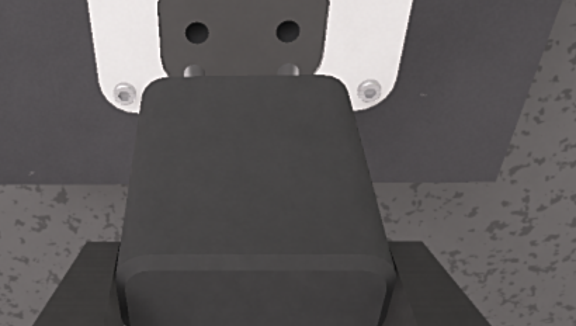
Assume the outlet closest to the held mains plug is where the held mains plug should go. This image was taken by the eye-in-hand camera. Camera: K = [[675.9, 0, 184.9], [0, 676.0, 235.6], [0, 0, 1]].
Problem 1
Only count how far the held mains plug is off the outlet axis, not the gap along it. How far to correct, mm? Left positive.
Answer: -0.7 mm
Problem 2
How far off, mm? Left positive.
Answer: 0.7 mm
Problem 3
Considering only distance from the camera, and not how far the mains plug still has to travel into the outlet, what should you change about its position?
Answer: Move it closer to the camera
